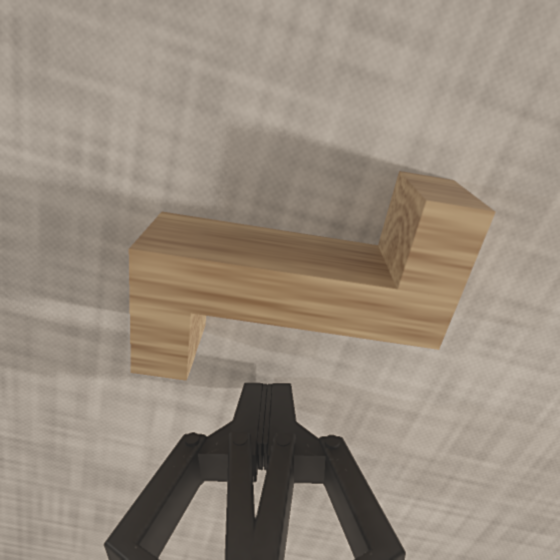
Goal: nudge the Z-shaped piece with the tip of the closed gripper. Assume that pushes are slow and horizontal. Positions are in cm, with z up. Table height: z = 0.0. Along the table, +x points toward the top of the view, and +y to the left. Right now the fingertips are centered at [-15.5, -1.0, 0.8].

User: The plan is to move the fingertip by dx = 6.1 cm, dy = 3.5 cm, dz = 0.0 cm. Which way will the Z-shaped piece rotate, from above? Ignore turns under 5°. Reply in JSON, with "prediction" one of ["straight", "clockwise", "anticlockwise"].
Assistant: {"prediction": "clockwise"}

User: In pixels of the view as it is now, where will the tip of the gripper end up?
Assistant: [155, 246]

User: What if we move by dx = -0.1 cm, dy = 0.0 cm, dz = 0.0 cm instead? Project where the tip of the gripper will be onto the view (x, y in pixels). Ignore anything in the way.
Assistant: [268, 397]
